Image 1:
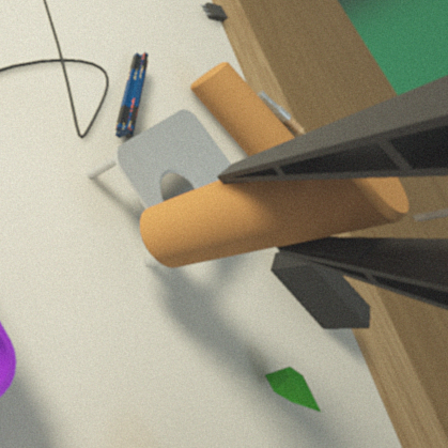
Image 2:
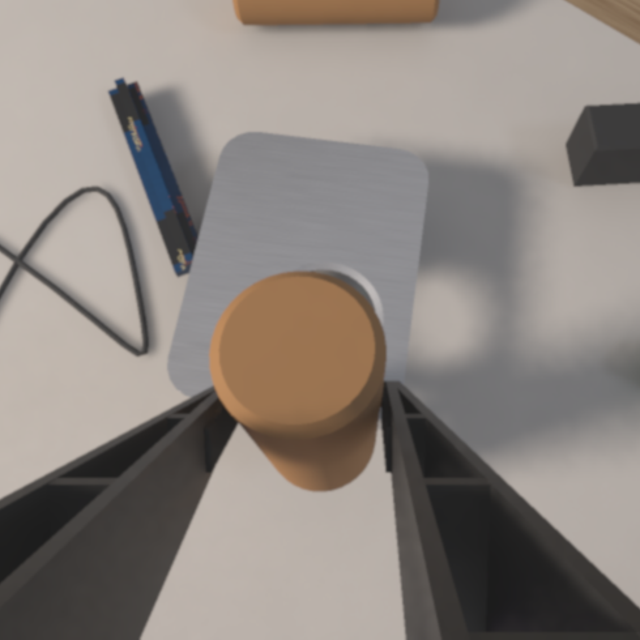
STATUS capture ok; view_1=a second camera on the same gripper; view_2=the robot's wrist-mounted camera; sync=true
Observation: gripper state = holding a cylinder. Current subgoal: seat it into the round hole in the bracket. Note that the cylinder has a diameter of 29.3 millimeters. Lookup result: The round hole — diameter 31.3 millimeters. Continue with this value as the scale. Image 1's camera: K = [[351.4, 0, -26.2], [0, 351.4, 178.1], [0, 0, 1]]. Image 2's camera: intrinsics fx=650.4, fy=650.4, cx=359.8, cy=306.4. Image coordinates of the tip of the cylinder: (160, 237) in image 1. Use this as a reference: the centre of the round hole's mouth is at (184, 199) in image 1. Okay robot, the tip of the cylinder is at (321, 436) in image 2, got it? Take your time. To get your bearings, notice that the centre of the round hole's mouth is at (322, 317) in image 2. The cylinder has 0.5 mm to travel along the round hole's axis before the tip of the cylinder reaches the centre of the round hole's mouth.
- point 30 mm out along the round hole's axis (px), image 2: (315, 276)
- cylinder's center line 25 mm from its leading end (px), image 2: (316, 416)
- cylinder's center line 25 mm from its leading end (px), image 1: (211, 222)
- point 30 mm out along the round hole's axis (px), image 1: (243, 177)

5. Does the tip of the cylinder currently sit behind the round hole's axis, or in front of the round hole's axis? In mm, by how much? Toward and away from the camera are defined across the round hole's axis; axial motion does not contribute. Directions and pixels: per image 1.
31.5 mm in front

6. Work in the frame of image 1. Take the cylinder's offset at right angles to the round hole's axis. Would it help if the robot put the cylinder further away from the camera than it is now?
Yes

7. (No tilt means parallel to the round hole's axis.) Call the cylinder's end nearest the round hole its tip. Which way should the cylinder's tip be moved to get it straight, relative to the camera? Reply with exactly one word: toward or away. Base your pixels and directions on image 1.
away

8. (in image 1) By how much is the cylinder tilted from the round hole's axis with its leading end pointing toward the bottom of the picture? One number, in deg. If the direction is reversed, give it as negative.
0
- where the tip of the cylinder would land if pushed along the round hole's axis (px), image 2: (321, 437)

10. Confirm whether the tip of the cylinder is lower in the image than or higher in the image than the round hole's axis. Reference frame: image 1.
lower

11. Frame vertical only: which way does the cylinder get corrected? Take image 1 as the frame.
Toward the top
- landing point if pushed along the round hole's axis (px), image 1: (159, 237)
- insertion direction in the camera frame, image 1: [-0.39, 0.38, 0.84]

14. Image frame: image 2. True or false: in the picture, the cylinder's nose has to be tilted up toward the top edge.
True

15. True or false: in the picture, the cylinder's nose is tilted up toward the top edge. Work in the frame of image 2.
False
